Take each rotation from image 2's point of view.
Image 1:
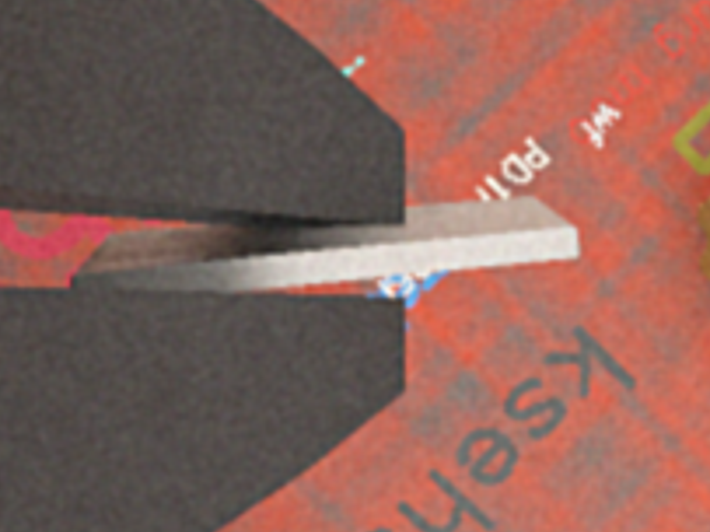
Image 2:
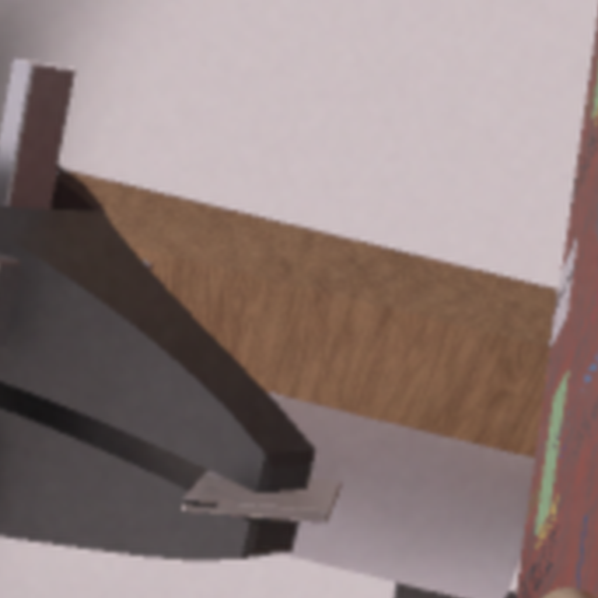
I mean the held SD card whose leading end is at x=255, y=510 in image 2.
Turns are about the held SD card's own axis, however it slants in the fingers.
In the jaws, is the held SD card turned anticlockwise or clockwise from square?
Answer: anticlockwise

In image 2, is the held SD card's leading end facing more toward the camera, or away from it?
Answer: toward
